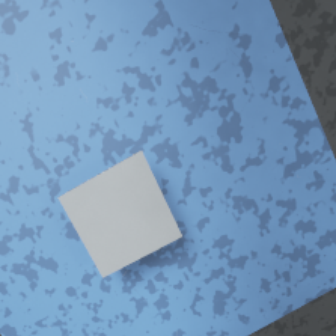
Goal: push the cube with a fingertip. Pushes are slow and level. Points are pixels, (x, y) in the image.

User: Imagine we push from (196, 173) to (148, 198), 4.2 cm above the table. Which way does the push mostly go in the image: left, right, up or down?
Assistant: left

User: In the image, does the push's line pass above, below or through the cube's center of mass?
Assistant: Through it

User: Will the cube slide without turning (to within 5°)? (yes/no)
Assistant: yes
